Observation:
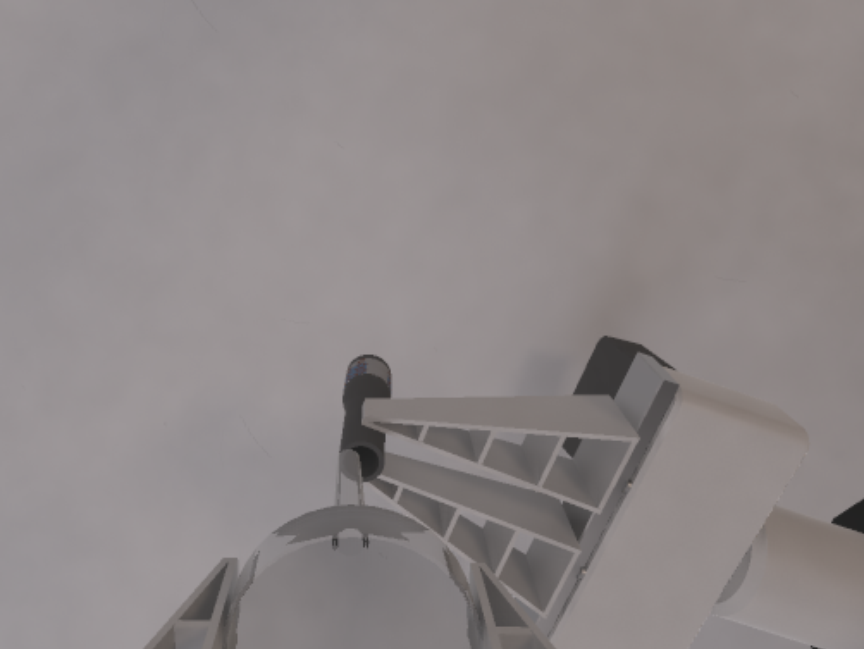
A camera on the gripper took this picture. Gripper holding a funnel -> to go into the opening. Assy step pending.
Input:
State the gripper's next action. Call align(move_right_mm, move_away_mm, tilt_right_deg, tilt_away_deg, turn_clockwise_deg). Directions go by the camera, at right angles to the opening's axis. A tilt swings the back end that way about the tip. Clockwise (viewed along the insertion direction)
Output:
align(3.8, 6.1, -3, 8, 0)
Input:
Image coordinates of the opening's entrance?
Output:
[361, 462]
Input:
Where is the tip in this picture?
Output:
[348, 460]
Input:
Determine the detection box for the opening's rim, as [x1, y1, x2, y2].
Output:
[343, 446, 379, 477]
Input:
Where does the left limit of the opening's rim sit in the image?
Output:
[343, 460]
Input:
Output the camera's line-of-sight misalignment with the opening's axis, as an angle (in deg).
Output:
30.7 degrees
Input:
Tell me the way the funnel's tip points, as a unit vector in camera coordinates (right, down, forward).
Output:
[-0.01, -0.16, 0.99]
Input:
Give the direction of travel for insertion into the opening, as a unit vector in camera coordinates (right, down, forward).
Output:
[0.06, -0.29, 0.96]
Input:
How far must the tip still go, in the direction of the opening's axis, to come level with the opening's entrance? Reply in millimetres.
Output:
10.0 mm
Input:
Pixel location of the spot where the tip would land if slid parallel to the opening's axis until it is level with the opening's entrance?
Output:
[350, 442]
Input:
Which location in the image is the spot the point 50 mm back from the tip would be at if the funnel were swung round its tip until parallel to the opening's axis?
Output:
[334, 579]
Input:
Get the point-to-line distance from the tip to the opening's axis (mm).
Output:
7.2 mm
